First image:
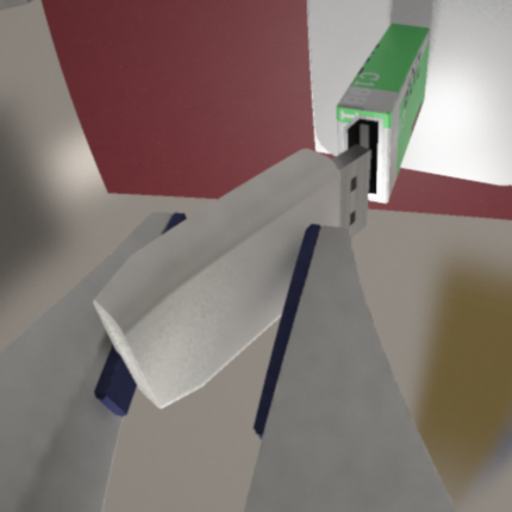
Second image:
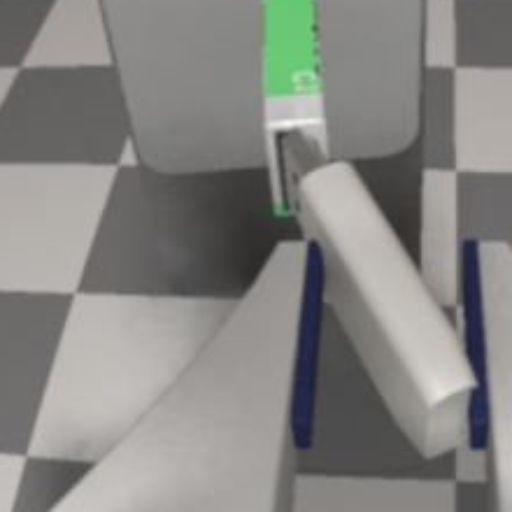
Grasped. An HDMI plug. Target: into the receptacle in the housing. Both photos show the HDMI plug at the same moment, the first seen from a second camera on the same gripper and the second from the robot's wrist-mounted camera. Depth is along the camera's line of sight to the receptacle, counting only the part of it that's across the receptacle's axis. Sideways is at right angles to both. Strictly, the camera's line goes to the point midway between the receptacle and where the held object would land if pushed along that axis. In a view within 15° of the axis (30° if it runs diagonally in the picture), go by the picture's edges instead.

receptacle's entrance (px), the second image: (299, 171)
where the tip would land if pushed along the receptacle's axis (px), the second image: (298, 153)
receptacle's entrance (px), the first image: (362, 157)
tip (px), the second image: (299, 164)
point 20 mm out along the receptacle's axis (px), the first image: (320, 250)
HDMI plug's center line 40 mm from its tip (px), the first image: (147, 342)
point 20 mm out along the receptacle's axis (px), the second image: (306, 277)
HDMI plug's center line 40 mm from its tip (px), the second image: (438, 402)
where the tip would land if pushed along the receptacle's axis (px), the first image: (362, 174)

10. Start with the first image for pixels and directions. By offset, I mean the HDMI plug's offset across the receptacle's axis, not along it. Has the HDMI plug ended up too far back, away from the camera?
Yes

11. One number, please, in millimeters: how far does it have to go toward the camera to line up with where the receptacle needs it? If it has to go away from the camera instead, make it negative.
+3.2 mm
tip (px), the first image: (357, 183)

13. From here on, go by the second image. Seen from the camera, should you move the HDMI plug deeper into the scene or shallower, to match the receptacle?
Deeper

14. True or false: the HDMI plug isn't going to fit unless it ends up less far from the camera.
False
